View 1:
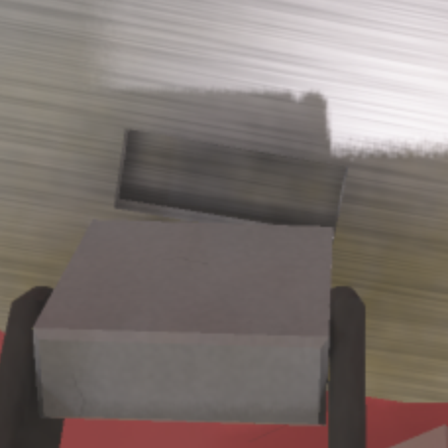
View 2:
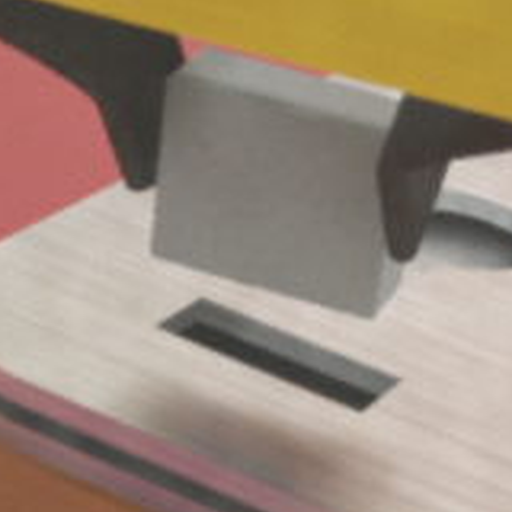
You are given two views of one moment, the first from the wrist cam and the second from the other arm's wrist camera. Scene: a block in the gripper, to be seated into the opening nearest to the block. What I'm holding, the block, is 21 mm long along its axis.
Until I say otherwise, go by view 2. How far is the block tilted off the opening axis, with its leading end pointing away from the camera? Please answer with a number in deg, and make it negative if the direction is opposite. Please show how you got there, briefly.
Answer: Leading end at [275, 274]
20 mm back along its center line: [299, 94]
If it were straight, that would be at [308, 92]
The difference has a component of 3.8 px toward the camera
At about 3.82 px/mm, that's 3.8 / 3.82 = 1.0 mm
Its tail end leans asin(1.0 / 20) = 3° that way, so its leading end points away from the camera
So: 3
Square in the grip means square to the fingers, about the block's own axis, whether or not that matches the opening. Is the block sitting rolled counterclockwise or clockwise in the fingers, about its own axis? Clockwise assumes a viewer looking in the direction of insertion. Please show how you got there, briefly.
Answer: Across its leading end, its midline runs from [172, 244] to [381, 304]
Square in the fingers, that would run from [170, 246] to [382, 303]
So it's rolled about 2° clockwise
So: Clockwise
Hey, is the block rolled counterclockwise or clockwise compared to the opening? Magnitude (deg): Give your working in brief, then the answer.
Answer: Across its leading end, its midline runs from [172, 244] to [381, 304]
Matched to the opening, that would run from [180, 237] to [374, 312]
So it's rolled about 9° counterclockwise
So: Counterclockwise, 9 degrees
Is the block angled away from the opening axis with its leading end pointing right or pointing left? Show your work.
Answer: Leading end at [275, 274]
20 mm back along its center line: [299, 94]
If it were straight, that would be at [308, 92]
The difference has a component of 8.7 px left
At about 10.42 px/mm, that's 8.7 / 10.42 = 0.8 mm
Its tail end leans asin(0.8 / 20) = 2° that way, so its leading end points right
So: Right
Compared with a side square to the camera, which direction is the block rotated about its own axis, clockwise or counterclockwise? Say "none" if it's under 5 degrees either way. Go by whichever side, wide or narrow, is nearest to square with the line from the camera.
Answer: Clockwise
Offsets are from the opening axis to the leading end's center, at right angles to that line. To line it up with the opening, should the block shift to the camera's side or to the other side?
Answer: the other side
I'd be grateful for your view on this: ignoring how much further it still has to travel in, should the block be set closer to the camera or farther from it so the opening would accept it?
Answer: farther
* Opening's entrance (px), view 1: [230, 187]
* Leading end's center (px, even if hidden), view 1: [214, 258]
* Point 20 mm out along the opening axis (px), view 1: [211, 267]
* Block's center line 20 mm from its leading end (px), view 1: [182, 377]
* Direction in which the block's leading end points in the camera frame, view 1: [0.00, -0.30, 0.96]
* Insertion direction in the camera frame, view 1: [-0.03, -0.24, 0.97]
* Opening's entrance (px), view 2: [278, 353]
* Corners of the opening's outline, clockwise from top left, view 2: [153, 326], [201, 297], [403, 379], [361, 413]
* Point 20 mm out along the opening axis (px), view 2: [310, 180]
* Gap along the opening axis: 10.6 mm
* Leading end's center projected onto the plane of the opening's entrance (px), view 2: [259, 365]
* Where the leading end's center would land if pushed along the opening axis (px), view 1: [224, 217]
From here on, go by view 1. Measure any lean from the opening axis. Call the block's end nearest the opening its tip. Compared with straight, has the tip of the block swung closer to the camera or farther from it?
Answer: closer
